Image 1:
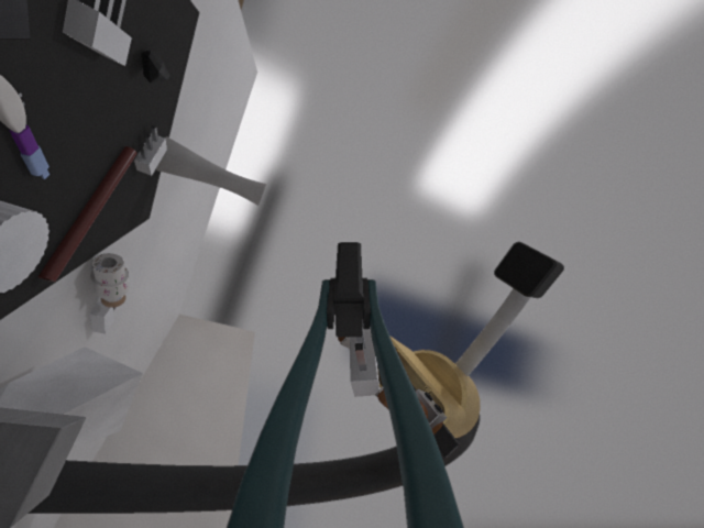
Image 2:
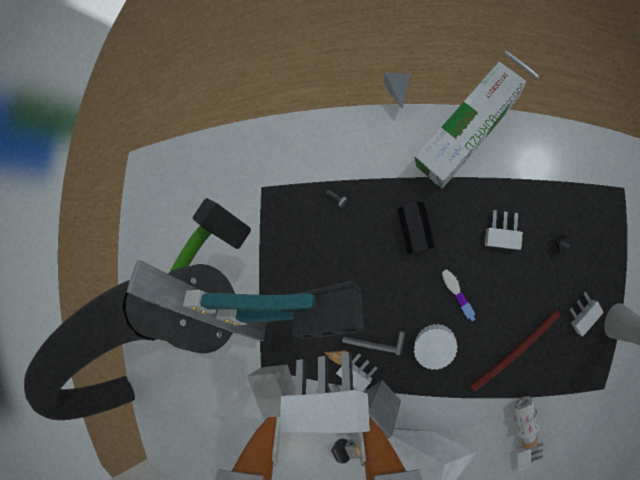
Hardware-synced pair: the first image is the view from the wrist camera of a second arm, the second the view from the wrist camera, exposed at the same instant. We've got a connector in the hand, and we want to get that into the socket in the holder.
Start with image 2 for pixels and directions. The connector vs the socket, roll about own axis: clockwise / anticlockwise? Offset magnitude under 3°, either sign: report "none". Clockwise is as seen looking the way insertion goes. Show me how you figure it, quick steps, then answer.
Across its leading end, its midline runs from (298, 361) to (350, 352)
Matched to the socket, that would run from (298, 361) to (349, 352)
So it's rolled about 1° clockwise
Answer: none
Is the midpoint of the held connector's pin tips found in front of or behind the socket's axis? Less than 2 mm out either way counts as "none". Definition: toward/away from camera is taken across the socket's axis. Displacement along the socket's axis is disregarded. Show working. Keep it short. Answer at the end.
Image 2: leading end at (323, 357), socket at (327, 334)
Image 1: leading end at (358, 324), socket at (349, 306)
Let g be the gap along the axis, d the offset away from image 2's camera, and s the offset to the right in image 2
s ≈ -2.0 mm
In image 2 it looks 11.2 mm out along the axis: 0.98 g + 0.22 d = 11.2
In image 1 it looks 4.1 mm across the axis (right is positive): -0.88 d - 0.48 s = 4.1
Solving: g = 12.2 mm, d = -3.6 mm
Answer: in front
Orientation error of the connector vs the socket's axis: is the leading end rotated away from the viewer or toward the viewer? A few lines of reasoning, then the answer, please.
If it were straight, the connector would be seen about 82° from end-on
It's seen about 74° from end-on
Its rear end leans 82 - 74 = 8° toward the viewer, so its leading end points away from the viewer
Answer: away
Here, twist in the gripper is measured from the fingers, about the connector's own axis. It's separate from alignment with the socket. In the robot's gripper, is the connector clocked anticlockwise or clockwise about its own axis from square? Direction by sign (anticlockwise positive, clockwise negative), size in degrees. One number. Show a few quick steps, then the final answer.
Across its leading end, its midline runs from (298, 361) to (350, 352)
Square in the fingers, that would run from (293, 357) to (352, 357)
So it's rolled about 30° anticlockwise
Answer: +30
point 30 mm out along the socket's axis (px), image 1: (349, 347)
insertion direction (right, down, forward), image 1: [0.00, -0.79, -0.62]
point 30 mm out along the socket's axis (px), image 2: (327, 394)
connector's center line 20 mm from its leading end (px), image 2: (323, 398)
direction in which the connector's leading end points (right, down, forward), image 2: [0.00, -0.77, 0.63]
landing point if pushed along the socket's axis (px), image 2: (323, 332)
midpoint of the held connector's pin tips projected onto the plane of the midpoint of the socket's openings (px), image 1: (358, 306)
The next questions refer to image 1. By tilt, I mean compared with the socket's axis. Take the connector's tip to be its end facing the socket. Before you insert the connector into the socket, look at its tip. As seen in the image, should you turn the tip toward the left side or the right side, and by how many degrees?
The right side, 7 degrees
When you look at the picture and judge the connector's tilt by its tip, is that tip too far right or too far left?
The tip is too far left.
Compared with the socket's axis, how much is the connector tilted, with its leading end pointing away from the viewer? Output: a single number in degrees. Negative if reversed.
-4
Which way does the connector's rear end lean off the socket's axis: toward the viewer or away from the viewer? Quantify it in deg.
4° away
